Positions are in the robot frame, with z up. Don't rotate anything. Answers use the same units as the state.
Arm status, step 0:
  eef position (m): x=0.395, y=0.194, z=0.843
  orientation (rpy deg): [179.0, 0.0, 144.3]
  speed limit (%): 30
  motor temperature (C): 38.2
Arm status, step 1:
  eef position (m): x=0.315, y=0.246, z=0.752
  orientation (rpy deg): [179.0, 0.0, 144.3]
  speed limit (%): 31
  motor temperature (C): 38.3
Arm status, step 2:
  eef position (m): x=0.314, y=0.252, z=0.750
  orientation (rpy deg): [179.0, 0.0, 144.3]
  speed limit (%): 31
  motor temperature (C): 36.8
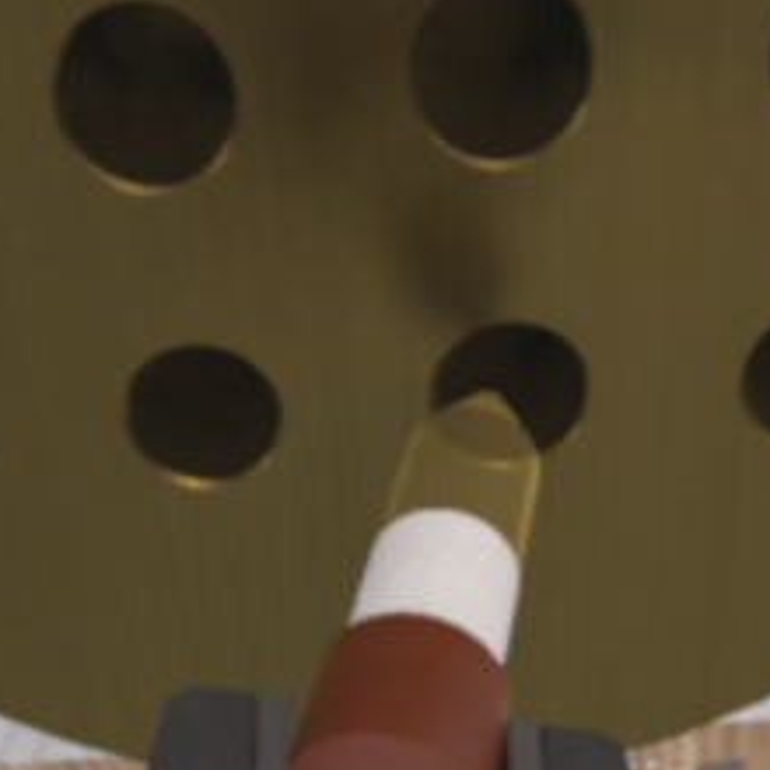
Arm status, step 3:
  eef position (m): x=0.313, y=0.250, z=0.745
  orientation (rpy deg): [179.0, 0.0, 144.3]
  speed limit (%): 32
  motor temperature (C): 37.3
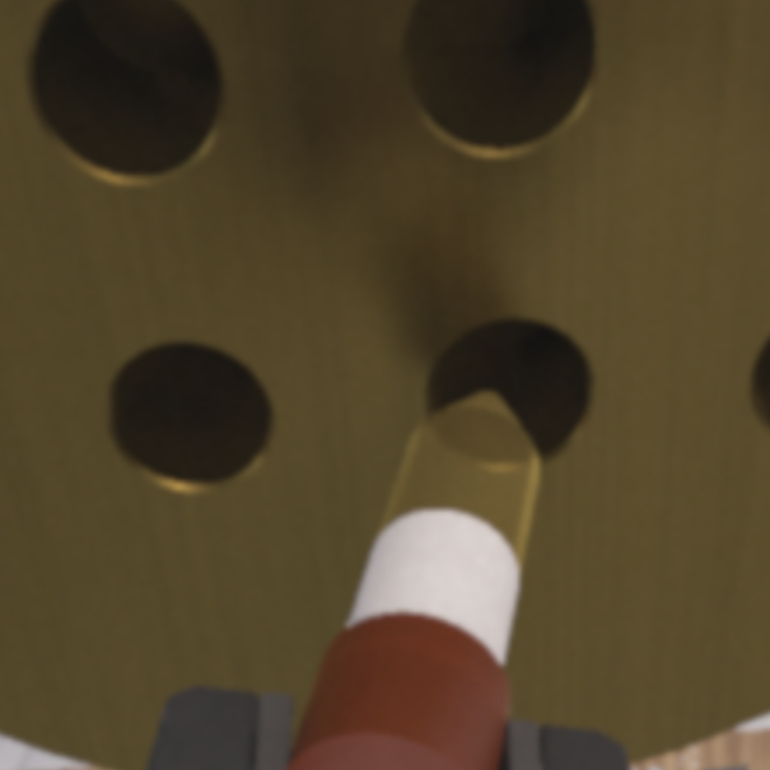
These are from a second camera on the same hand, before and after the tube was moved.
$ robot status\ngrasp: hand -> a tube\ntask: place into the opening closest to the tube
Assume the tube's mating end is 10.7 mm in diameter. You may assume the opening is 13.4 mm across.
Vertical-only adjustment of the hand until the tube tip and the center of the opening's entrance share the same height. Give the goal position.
x=0.313, y=0.250, z=0.743
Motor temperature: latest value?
37.3 C
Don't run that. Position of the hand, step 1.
x=0.315, y=0.246, z=0.752
